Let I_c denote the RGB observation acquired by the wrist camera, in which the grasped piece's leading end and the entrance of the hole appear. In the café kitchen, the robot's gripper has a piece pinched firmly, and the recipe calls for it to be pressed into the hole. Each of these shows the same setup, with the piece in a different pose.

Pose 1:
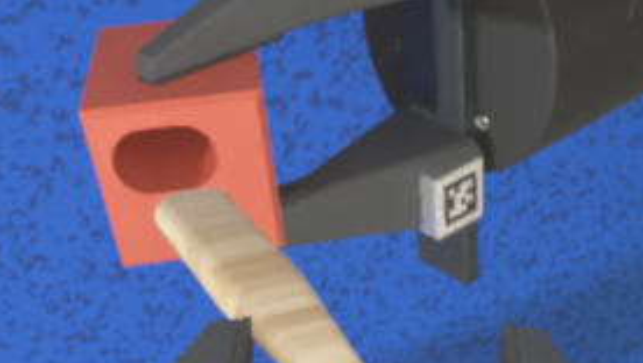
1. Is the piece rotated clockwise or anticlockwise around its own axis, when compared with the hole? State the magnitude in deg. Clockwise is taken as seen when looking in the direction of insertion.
5.0 degrees clockwise

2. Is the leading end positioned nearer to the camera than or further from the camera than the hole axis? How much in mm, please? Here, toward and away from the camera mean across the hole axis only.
5 mm nearer

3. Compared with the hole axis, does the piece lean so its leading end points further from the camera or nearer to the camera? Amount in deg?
7.1 degrees further

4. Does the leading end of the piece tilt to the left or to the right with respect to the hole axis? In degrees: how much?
18.4 degrees left
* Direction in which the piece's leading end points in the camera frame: [-0.47, -0.52, 0.71]

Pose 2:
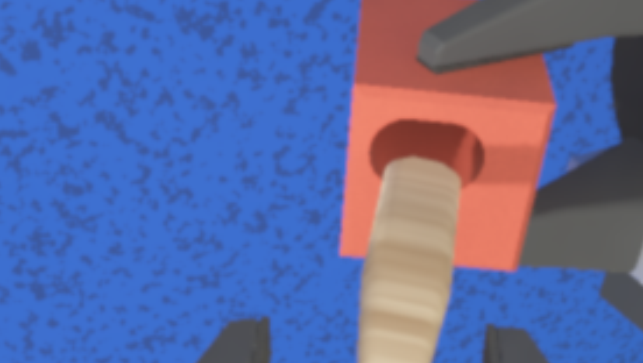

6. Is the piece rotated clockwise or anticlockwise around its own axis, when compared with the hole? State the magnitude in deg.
4.0 degrees clockwise

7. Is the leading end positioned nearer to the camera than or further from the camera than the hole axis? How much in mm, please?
2 mm further

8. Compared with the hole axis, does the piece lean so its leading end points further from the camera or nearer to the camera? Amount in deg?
1.8 degrees further

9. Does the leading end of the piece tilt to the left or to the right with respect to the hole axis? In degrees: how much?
5.3 degrees right
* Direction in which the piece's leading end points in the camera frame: [0.11, -0.66, 0.75]

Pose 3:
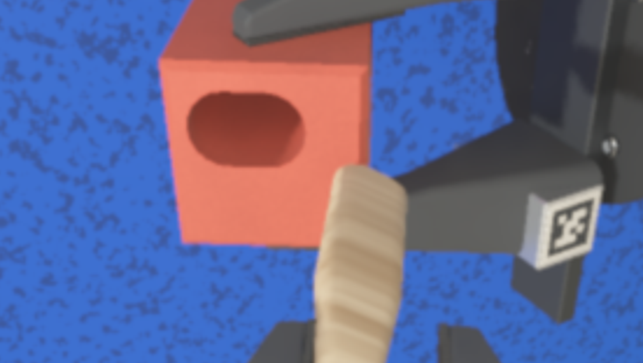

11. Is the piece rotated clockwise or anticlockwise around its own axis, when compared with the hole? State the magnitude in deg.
23.8 degrees clockwise

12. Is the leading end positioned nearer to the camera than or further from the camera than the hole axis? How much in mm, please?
4 mm further

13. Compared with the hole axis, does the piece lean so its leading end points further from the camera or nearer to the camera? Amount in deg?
0.9 degrees further

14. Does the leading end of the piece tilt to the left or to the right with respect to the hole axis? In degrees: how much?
2.0 degrees right
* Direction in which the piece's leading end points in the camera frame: [0.04, -0.62, 0.78]

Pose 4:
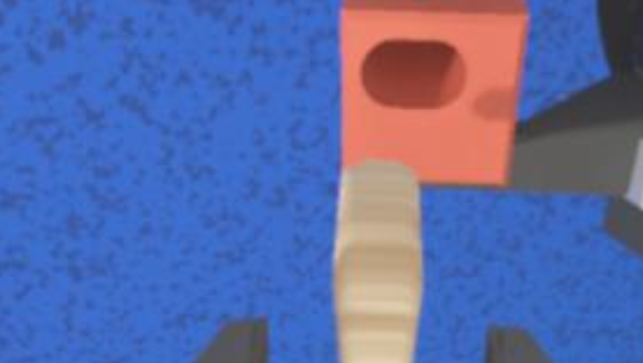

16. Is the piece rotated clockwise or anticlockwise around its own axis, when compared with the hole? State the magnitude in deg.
0.0 degrees

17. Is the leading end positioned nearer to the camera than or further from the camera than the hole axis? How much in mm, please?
7 mm further

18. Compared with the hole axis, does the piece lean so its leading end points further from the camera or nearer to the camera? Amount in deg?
0.7 degrees further

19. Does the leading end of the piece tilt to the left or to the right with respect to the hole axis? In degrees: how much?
0.3 degrees left
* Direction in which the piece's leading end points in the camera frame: [0.01, -0.65, 0.76]

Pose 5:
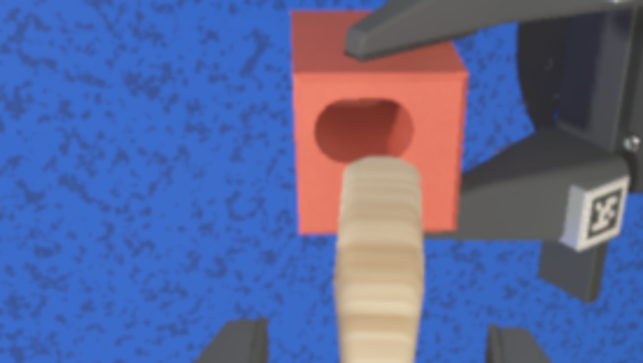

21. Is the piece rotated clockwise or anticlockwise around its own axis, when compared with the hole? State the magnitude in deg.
0.0 degrees

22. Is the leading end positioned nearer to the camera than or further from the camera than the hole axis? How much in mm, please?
4 mm nearer

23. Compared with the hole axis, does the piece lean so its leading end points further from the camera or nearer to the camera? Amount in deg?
3.5 degrees nearer

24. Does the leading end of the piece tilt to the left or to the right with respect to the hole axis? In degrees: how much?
7.1 degrees right
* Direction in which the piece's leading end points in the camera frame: [0.01, -0.66, 0.75]

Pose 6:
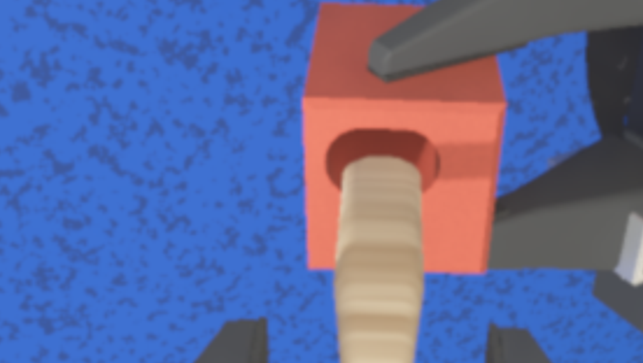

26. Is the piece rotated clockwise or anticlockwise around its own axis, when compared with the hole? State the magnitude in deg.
0.0 degrees

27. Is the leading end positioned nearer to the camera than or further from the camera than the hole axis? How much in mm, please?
0 mm

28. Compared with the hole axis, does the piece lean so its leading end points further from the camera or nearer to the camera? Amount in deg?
0.0 degrees

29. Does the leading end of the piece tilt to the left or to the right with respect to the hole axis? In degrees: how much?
0.0 degrees
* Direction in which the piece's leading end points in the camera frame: [0.01, -0.66, 0.75]

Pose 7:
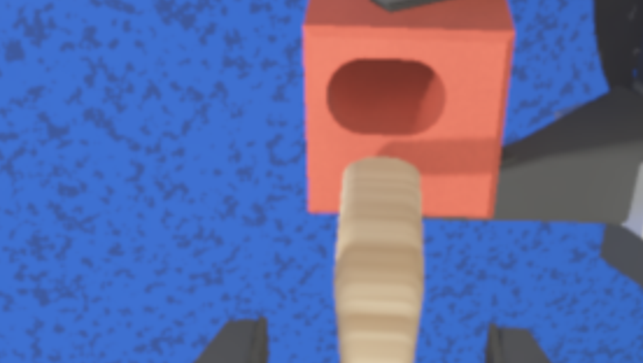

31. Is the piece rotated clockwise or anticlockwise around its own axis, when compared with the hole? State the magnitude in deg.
1.0 degrees clockwise

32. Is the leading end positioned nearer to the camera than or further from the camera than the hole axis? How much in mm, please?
11 mm further

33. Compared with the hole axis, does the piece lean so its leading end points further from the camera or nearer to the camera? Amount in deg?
0.0 degrees

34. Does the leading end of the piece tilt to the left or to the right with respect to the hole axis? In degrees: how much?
0.0 degrees
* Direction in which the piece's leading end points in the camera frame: [0.01, -0.66, 0.75]

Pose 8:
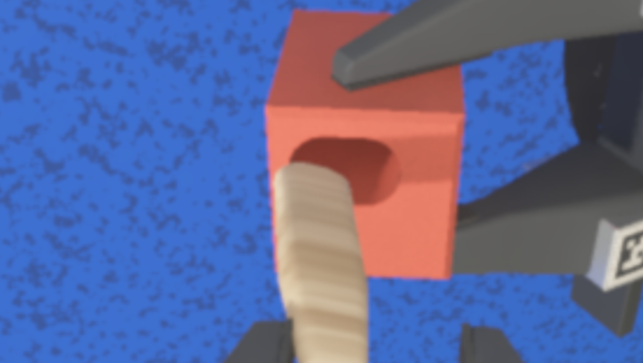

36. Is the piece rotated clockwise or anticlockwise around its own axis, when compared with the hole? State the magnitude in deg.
16.5 degrees clockwise

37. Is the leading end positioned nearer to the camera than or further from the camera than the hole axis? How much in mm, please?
0 mm

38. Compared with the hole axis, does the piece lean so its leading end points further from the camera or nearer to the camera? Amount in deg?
3.8 degrees further

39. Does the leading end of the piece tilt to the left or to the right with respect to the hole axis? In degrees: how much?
7.8 degrees left
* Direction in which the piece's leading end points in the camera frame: [-0.11, -0.63, 0.77]
